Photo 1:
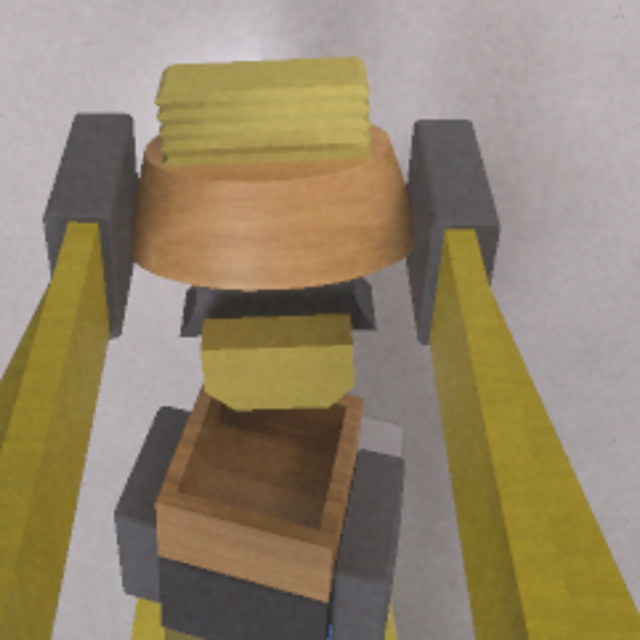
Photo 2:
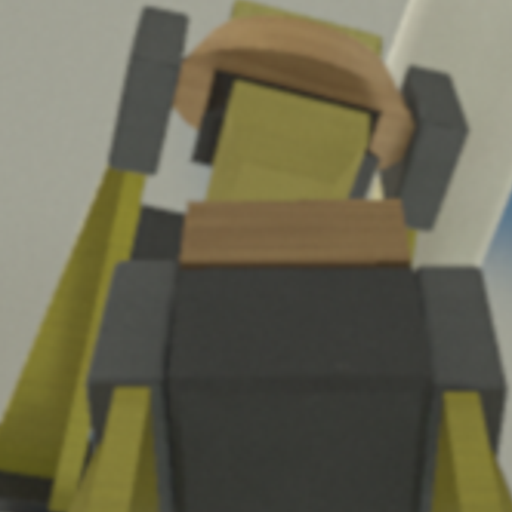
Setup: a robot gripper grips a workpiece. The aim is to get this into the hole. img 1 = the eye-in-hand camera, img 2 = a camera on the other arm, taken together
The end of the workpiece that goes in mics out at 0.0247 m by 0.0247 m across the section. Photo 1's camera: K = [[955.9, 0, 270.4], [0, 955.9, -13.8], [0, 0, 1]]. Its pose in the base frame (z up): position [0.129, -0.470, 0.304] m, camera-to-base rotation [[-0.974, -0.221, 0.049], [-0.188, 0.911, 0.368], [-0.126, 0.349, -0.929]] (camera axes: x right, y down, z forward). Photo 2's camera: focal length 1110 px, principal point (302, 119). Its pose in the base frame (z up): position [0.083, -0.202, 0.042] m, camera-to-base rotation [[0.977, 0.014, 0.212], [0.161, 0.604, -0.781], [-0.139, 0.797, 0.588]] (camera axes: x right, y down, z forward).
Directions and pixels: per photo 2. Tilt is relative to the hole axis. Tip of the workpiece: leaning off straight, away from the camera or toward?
Away
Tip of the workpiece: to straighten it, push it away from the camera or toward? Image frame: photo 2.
Toward
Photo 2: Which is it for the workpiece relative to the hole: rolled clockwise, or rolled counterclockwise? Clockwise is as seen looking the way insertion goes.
counterclockwise
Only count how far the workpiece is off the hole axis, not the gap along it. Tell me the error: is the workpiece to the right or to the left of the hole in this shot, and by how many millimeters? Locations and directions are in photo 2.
To the left, 2.3 millimeters
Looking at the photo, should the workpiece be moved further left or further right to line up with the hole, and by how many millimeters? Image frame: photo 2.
Further right, 2.3 mm
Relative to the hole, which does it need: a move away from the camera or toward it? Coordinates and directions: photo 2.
away
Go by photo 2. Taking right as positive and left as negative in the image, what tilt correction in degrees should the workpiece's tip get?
6°
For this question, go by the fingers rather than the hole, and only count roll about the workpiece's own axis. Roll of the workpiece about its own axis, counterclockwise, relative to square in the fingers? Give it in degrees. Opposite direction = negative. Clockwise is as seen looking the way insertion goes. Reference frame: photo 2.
0
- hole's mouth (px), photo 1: (265, 447)
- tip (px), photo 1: (282, 373)
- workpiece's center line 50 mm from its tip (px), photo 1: (265, 131)
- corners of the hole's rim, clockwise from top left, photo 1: (219, 376), (347, 406), (319, 529), (176, 492)
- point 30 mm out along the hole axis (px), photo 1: (269, 332)
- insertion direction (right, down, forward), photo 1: [-0.03, 0.89, 0.46]
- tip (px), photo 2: (277, 208)
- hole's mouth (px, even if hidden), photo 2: (293, 283)
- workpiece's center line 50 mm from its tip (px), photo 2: (300, 59)
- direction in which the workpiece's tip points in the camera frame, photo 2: [-0.08, 0.56, -0.82]
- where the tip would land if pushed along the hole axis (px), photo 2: (278, 279)
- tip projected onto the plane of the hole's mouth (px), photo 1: (279, 446)
